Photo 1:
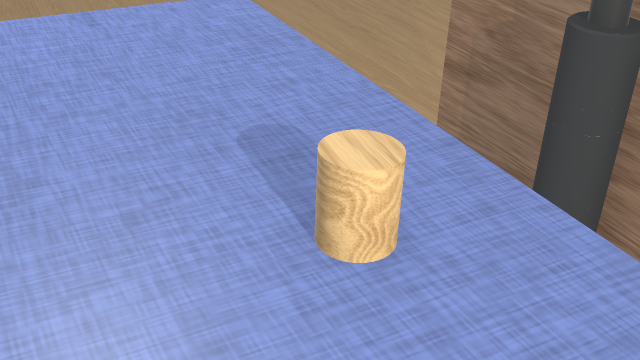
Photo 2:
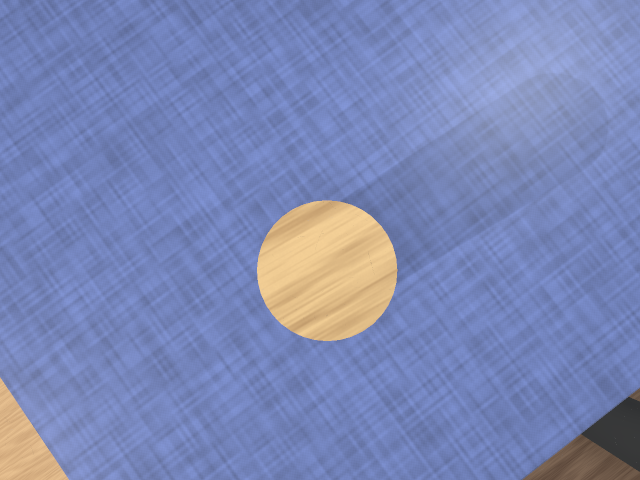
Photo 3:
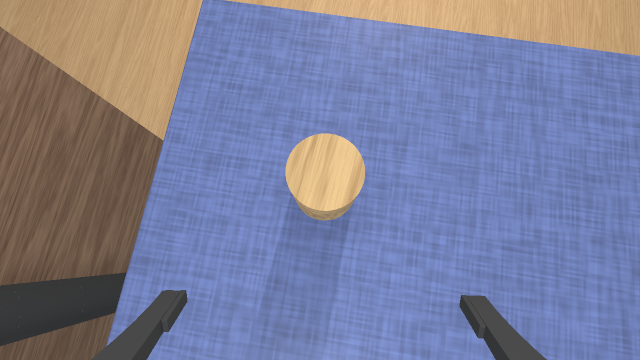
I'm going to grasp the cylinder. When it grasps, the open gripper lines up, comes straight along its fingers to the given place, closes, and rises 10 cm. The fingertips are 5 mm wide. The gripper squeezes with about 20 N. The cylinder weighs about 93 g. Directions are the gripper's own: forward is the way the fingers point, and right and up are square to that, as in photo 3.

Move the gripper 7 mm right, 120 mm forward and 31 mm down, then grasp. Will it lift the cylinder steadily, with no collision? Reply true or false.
false

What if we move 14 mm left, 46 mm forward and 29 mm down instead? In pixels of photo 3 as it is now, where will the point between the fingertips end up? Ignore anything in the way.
(296, 287)

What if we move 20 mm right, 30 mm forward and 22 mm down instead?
(364, 297)

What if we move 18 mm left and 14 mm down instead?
(275, 327)

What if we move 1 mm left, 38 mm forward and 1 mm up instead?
(320, 246)

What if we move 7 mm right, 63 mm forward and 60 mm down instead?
(334, 314)

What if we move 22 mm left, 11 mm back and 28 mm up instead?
(255, 243)
